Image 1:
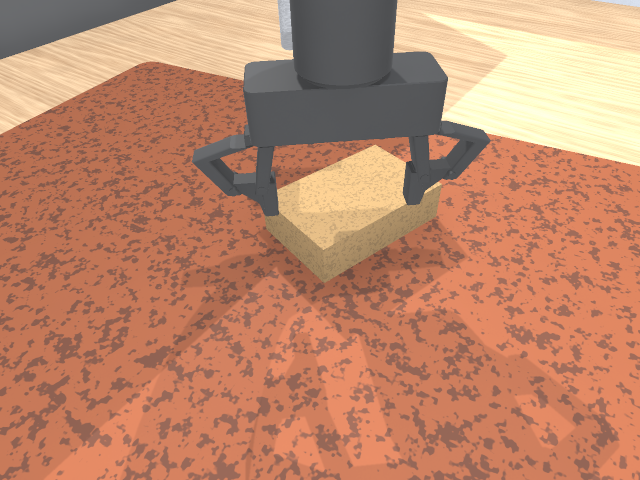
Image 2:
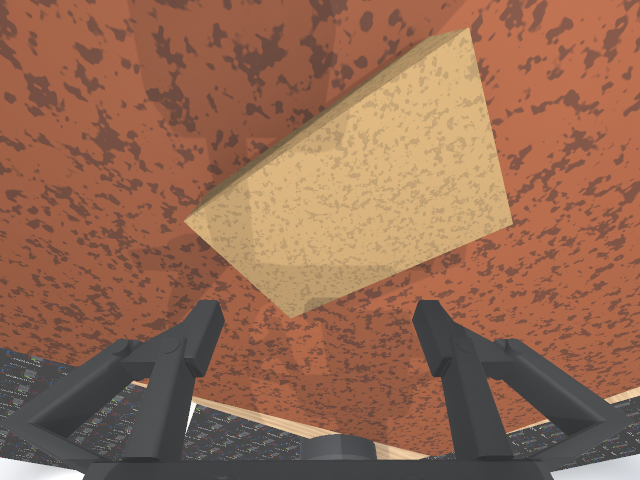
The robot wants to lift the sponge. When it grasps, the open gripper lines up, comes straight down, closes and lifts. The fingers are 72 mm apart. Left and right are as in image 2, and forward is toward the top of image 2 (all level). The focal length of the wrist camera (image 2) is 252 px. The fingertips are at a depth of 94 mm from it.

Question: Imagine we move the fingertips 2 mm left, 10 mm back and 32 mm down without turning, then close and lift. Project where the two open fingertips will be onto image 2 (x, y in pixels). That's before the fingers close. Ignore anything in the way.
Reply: (242, 272) and (386, 272)

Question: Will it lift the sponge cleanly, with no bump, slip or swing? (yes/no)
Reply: no

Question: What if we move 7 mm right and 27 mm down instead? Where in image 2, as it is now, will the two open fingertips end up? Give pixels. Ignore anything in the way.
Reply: (255, 263) and (410, 263)
